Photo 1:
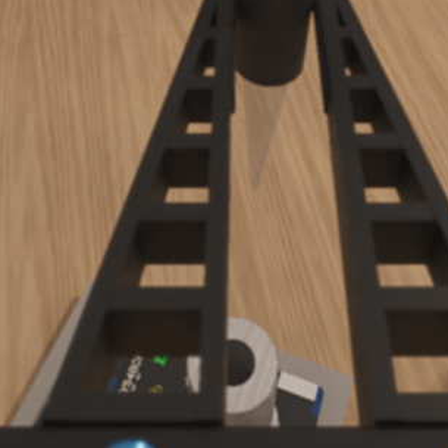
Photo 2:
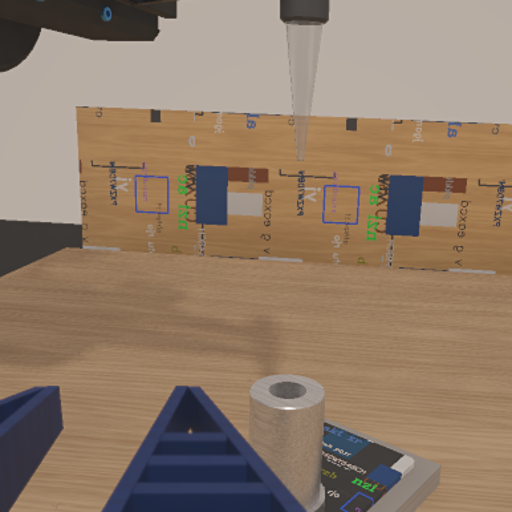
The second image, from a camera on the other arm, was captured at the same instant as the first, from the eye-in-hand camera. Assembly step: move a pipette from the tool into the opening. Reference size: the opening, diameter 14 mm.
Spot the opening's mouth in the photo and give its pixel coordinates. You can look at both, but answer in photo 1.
[232, 362]
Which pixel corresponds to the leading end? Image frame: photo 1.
[254, 185]
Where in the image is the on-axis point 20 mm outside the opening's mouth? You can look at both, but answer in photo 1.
[234, 328]
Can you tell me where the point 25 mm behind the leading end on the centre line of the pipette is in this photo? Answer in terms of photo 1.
[262, 116]
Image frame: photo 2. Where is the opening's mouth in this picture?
[287, 390]
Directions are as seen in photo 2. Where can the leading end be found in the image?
[300, 160]
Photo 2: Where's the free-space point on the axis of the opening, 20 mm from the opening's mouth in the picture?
[289, 338]
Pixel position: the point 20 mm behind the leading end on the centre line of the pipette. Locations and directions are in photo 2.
[302, 96]
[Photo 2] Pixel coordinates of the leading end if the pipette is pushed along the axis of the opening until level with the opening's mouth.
[291, 395]
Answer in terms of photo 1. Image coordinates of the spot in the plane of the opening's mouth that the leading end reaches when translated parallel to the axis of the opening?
[245, 353]
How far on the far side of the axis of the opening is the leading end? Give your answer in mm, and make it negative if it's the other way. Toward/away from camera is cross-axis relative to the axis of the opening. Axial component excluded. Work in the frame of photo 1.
3
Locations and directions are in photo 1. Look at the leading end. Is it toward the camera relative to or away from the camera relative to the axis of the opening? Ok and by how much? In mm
3 mm away
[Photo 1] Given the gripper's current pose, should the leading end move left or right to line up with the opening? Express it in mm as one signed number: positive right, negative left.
-4
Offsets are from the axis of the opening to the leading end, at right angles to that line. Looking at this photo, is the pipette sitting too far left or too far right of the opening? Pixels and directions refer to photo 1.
It's sitting too far right.
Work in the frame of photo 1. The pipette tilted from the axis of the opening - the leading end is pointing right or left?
left
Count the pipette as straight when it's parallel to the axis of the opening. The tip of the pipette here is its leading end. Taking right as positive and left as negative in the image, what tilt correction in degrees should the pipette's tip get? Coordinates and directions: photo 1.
2°
